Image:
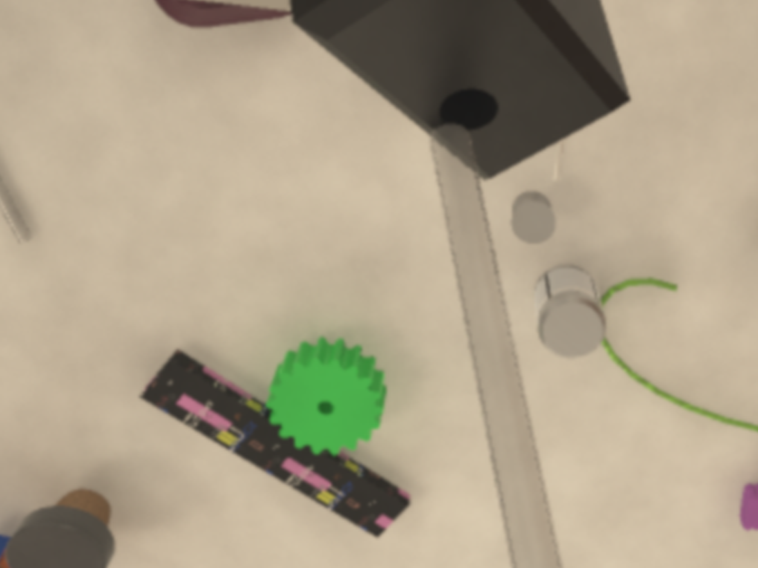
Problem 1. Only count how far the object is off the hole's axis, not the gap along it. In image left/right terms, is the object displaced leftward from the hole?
Yes
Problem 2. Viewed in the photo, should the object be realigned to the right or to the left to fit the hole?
Right
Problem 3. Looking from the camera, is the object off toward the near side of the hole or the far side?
Far side
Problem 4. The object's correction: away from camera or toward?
Toward the camera.
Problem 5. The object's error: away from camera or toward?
Away from the camera.
